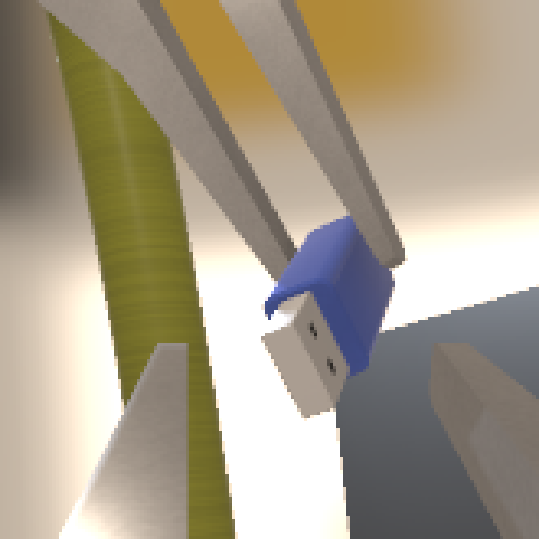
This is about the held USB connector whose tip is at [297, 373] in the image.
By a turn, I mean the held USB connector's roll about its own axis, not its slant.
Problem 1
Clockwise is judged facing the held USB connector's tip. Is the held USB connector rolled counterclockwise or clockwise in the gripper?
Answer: Clockwise
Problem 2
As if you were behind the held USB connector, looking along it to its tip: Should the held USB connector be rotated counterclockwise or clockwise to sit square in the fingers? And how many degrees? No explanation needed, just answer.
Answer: Clockwise, 12.1°
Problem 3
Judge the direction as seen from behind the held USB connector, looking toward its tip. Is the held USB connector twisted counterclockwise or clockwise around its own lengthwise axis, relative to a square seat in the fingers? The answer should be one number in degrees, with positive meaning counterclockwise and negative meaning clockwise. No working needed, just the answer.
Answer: 12.1
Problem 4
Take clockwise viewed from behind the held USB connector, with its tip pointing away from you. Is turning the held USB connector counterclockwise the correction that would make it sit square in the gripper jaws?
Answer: No
